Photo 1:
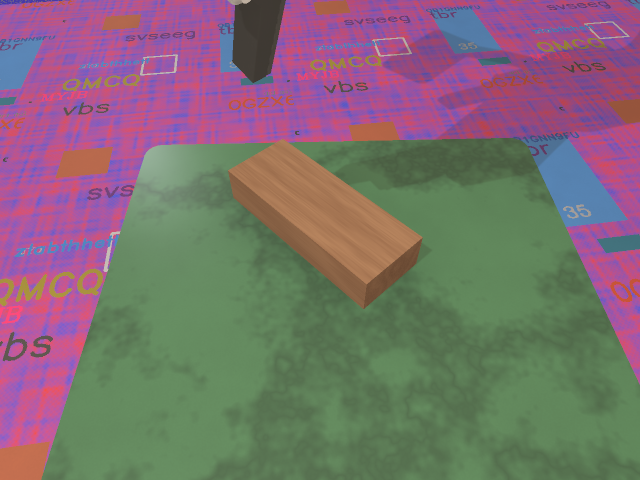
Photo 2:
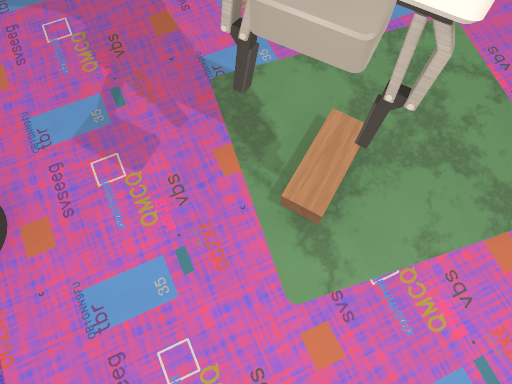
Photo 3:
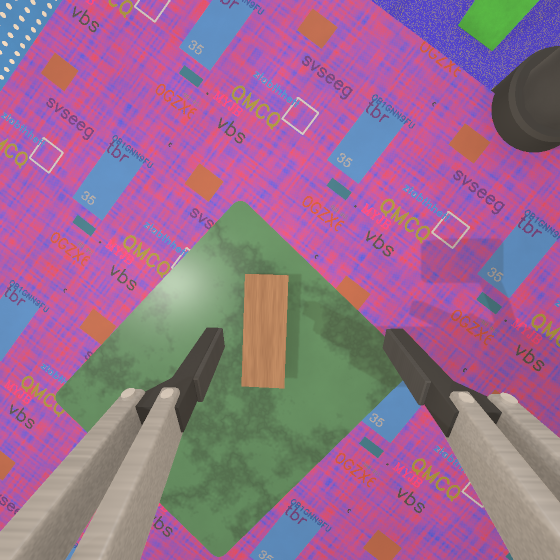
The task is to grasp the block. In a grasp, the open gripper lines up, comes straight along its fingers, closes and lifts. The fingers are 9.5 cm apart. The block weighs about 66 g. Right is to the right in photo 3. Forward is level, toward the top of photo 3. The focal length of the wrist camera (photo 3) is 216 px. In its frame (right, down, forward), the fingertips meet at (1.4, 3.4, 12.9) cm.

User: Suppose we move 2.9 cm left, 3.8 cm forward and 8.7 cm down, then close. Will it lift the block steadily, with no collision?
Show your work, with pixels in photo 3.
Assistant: Open fingertips: (220, 274) and (314, 273)
Their height above the table: 1.9 cm
Way in: clear.
The fingers overlap it by 0.7 cm from their tips.
Width at the pads: 4.2 cm
Once gripped, the pads press on it head-on.
Weight: about 66 g
Center of mass: (265, 328)
The pads can hold that.
Answer: Yes.
